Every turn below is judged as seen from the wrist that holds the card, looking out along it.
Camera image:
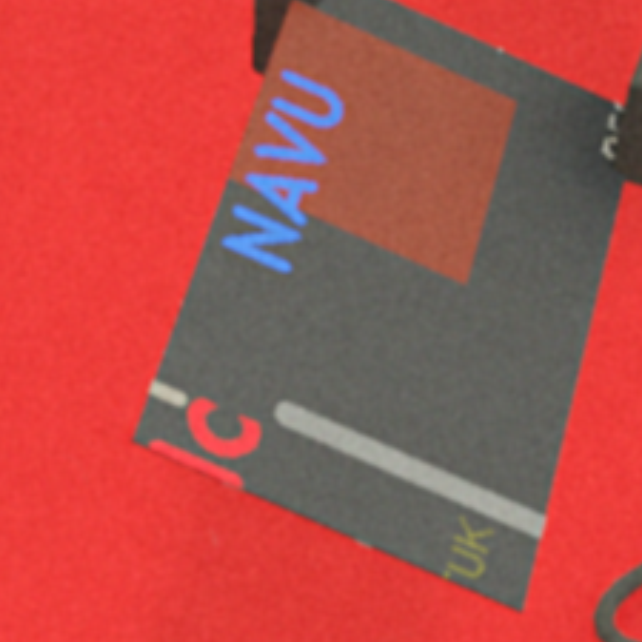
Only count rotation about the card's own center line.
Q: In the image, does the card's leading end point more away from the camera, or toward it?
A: Toward
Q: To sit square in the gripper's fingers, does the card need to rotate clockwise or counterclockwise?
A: Clockwise
